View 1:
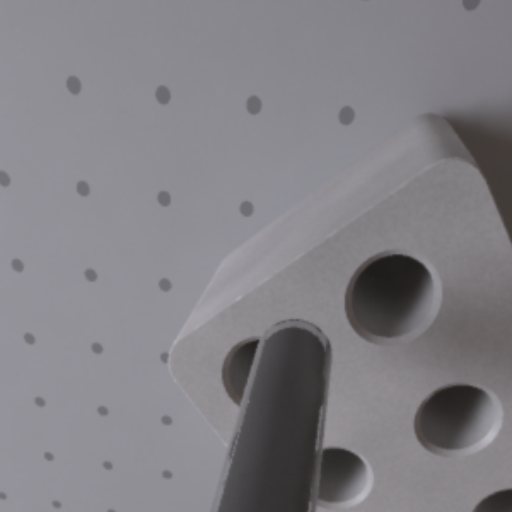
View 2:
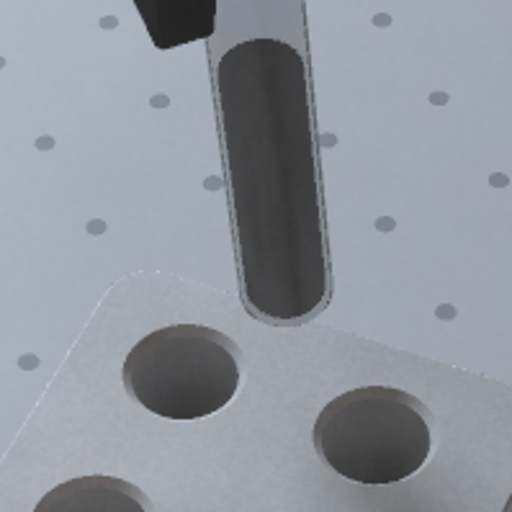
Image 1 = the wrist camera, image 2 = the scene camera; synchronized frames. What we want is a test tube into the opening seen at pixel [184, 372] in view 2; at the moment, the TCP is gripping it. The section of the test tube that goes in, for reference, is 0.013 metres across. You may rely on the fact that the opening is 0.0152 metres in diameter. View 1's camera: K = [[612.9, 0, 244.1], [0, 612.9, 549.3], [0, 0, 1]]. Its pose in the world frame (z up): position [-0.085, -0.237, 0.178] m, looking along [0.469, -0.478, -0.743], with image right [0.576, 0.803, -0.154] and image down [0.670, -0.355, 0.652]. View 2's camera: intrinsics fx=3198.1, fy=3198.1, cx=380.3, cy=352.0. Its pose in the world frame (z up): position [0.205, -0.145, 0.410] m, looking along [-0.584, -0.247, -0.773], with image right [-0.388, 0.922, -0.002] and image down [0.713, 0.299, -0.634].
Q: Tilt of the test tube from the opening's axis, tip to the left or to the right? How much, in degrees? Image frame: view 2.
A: Right, 2.9°

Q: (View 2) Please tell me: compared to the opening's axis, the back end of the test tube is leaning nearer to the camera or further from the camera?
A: Nearer

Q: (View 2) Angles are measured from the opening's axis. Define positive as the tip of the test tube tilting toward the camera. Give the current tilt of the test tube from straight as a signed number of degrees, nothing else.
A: -1.7
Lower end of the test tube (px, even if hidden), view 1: (294, 353)
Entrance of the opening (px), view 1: (263, 377)
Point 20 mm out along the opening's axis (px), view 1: (249, 425)
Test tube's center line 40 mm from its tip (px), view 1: (265, 500)
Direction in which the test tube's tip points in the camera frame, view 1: [0.15, -0.69, 0.70]
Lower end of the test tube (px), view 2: (286, 293)
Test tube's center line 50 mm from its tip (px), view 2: (257, 45)
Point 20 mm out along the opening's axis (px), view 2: (177, 280)
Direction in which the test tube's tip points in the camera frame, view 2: [0.05, 0.61, 0.79]
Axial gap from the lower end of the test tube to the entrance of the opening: 17 mm
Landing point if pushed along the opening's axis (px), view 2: (289, 369)
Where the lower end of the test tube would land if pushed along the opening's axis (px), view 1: (302, 317)

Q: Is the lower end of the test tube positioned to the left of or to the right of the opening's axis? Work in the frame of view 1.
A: Right

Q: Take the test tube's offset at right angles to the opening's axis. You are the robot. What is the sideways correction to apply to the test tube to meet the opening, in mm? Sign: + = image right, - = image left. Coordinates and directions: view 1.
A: -5 mm
